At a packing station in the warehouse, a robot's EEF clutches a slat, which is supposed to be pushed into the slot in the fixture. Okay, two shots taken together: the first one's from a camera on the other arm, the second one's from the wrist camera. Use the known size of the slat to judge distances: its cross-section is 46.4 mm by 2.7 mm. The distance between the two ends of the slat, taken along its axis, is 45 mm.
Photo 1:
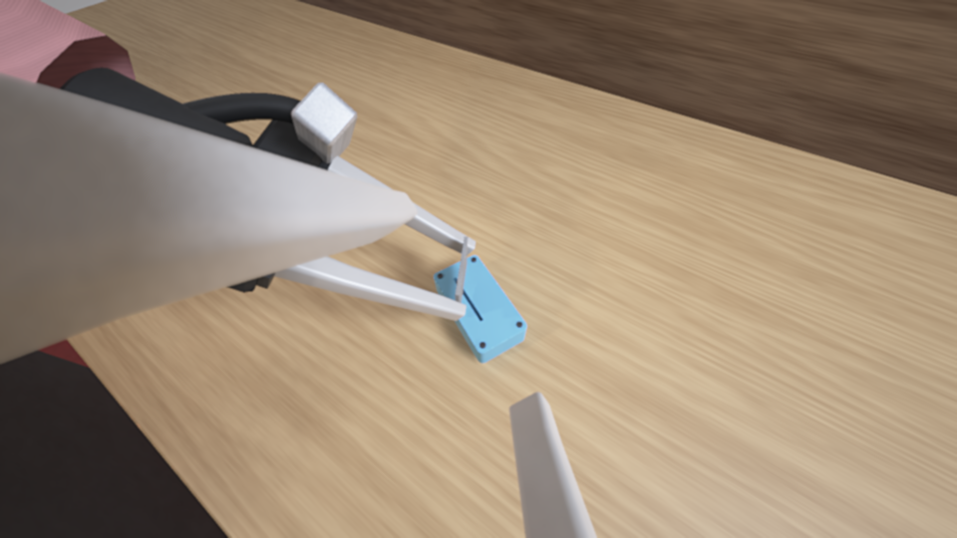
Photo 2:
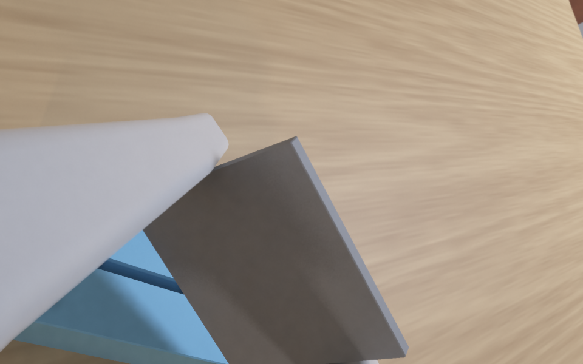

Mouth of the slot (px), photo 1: (467, 298)
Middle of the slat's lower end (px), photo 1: (461, 290)
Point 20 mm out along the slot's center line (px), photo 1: (466, 285)
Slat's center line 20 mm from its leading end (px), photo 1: (461, 279)
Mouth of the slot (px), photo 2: (182, 287)
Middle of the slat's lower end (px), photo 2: (184, 287)
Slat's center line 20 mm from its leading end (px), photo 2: (251, 273)
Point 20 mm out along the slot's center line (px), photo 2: (234, 271)
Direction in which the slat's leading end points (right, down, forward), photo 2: [-0.78, 0.25, 0.57]
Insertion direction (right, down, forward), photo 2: [-0.69, 0.30, 0.67]
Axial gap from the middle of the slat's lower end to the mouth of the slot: 0.0085 m
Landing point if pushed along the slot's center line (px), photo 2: (164, 294)
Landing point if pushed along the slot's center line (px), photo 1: (462, 295)
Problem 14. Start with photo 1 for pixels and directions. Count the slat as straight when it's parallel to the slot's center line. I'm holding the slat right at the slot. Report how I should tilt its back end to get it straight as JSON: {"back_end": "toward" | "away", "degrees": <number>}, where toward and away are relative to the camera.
{"back_end": "away", "degrees": 7}
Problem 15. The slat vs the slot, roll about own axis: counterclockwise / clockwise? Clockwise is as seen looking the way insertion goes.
Clockwise
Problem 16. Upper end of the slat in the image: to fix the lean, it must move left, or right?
left
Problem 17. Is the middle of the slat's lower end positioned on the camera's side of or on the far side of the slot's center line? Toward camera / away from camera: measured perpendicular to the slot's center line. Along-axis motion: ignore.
Far side
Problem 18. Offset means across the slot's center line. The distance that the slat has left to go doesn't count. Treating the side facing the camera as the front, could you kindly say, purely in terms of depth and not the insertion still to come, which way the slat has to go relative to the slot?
Toward the front
